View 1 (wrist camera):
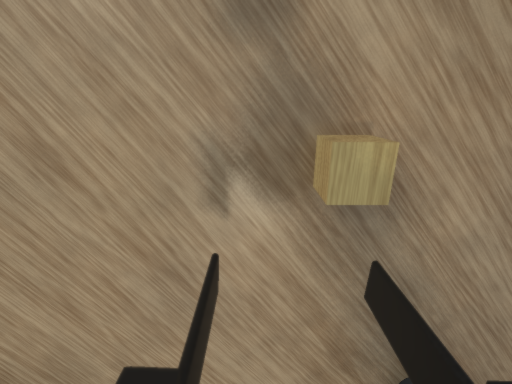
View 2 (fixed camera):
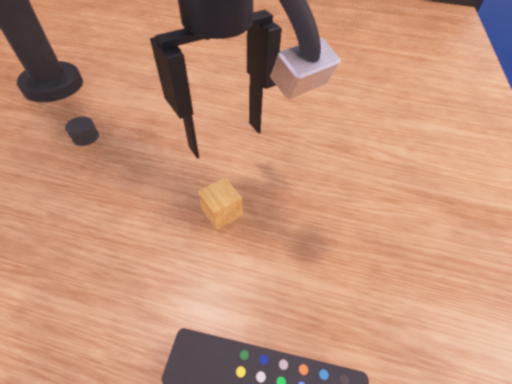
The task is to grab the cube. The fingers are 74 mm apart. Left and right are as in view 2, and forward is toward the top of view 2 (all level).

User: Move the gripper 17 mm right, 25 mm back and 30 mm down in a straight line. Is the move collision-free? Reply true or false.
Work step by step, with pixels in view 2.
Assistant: Path of the gripper's tip: (225, 139) to (240, 174)
Height above the table: 58 mm to 28 mm
After 35 mm, a finger hits the cube at (211, 188).
Answer: false
